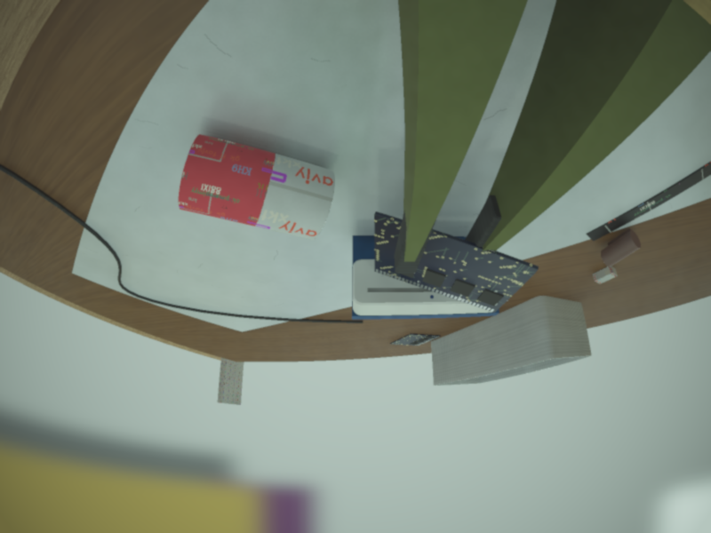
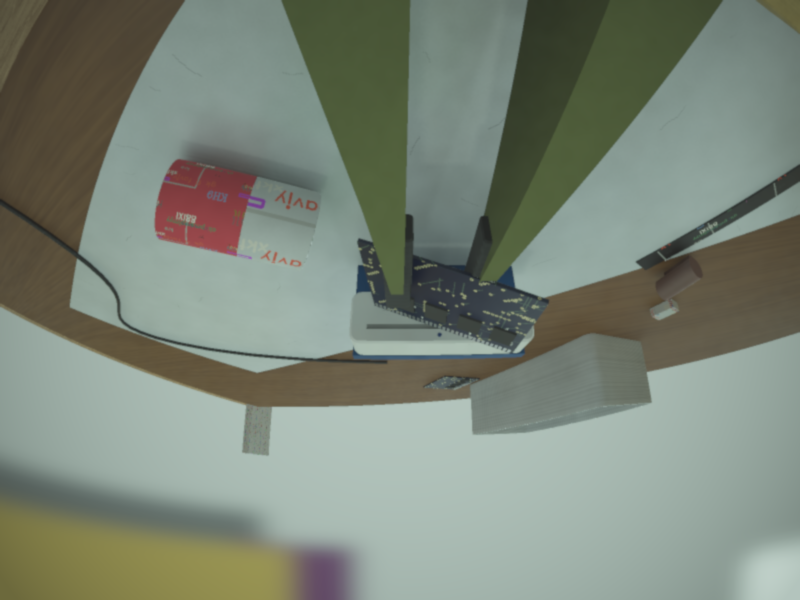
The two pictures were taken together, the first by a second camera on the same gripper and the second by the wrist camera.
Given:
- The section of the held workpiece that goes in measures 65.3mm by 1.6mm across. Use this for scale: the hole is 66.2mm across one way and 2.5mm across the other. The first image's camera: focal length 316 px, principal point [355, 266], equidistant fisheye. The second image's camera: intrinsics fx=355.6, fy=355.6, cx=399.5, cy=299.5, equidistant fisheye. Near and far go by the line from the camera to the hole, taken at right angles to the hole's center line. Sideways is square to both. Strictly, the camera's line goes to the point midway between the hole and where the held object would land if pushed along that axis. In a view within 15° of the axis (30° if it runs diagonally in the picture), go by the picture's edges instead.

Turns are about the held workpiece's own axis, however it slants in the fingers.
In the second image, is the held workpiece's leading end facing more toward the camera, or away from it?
away

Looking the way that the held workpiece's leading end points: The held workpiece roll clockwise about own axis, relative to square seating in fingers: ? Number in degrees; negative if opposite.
22
